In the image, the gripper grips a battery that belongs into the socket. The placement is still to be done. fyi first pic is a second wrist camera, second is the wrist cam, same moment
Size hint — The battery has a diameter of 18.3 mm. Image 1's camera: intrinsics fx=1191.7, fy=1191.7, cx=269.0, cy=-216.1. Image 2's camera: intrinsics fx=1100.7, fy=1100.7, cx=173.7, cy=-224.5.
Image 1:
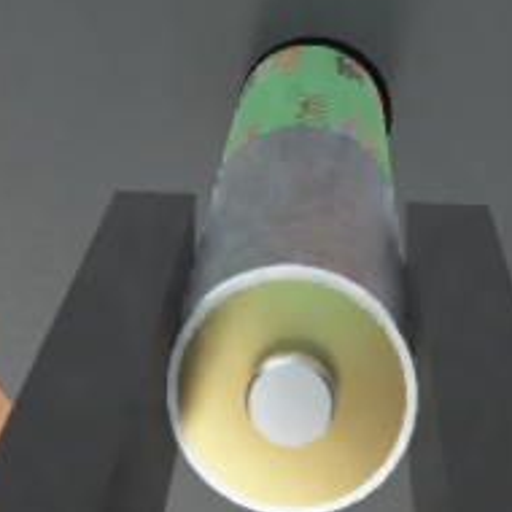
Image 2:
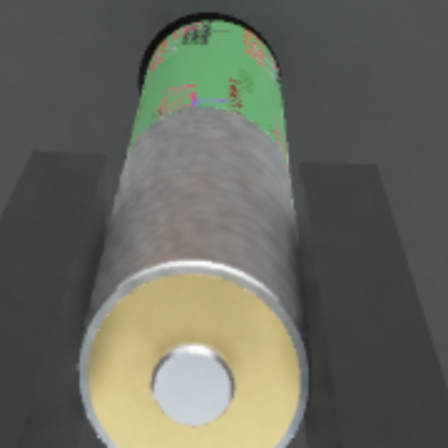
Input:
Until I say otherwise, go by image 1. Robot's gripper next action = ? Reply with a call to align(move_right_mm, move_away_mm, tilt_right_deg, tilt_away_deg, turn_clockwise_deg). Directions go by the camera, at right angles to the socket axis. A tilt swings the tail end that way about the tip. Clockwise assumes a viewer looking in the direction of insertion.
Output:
align(0.5, -0.1, 0, 1, 0)
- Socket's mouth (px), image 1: (314, 112)
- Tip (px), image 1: (310, 116)
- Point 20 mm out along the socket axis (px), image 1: (310, 171)
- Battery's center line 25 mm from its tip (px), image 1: (305, 189)
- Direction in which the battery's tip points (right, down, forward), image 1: [0.06, -0.03, 1.00]
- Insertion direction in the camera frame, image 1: [0.06, -0.05, 1.00]
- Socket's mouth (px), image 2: (209, 82)
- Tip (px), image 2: (212, 85)
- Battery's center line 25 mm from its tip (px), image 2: (207, 162)
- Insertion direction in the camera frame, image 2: [0.06, -0.05, 1.00]
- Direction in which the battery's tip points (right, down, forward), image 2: [0.06, -0.07, 1.00]
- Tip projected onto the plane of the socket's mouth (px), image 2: (213, 82)
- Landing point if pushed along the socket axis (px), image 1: (310, 113)
